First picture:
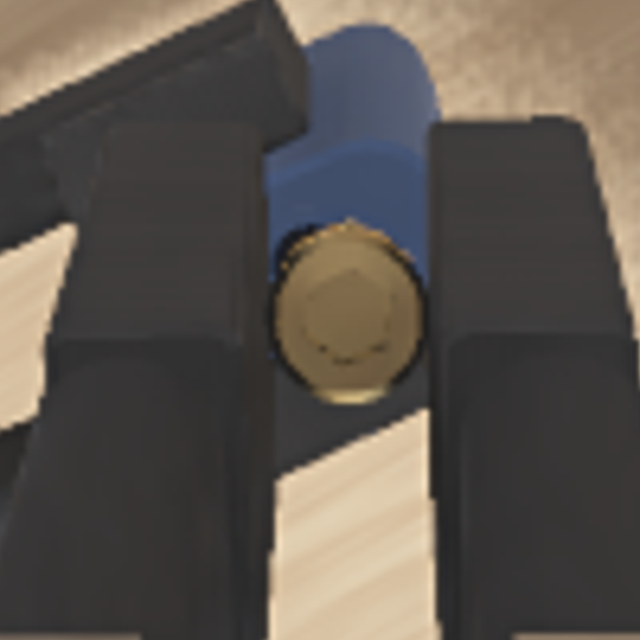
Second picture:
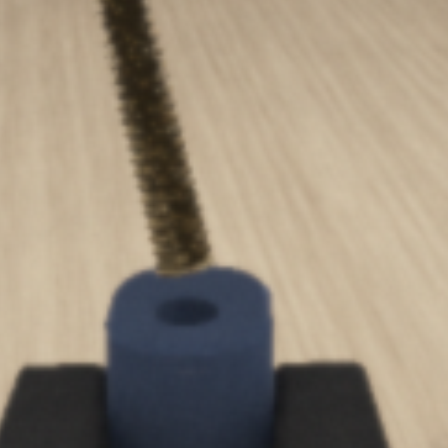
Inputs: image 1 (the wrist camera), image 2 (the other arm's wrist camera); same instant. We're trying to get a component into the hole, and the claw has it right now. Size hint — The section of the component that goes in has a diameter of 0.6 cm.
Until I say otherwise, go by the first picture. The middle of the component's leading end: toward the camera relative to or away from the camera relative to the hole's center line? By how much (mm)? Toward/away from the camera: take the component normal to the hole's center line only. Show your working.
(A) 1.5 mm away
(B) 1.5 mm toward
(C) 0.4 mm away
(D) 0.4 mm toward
The first picture: tip at (346, 259), hole at (310, 263)
The second picture: tip at (186, 267), hole at (186, 311)
Let g be the gap along the axis, d the offset away from the first picture's camera, and s the offset to the right in the first picture
s ≈ 2.8 mm
In the first picture it looks -0.5 mm out along the axis: 0.31 g + 0.95 d - 0.03 s = -0.5
In the second picture it looks 4.2 mm out along the axis: 0.91 g - 0.21 d + 0.36 s = 4.2
Solving: g = 3.2 mm, d = -1.5 mm
So: B
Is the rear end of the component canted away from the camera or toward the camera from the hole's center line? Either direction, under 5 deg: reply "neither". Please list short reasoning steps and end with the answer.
If it were straight, the component would be seen about 18° from end-on
It's seen about 4° from end-on
Its rear end leans 18 - 4 = 14° toward the camera, so its tip points away from the camera
So: toward
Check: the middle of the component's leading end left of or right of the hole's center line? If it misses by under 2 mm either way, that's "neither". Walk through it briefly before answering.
Tip at (346, 259), hole at (310, 263)
Gap along the axis ≈ 3.2 mm
Pushed straight in, it lands at (346, 247)
Its miss has a component of 34.7 px right
Scale that way ≈ 12.33 px/mm
Offset = 34.7 / 12.33 = 2.8 mm
So: right
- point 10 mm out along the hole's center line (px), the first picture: (307, 306)
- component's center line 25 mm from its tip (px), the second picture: (125, 17)
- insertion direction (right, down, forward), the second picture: [0.02, 0.97, 0.26]
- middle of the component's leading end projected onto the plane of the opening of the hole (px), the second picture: (186, 297)
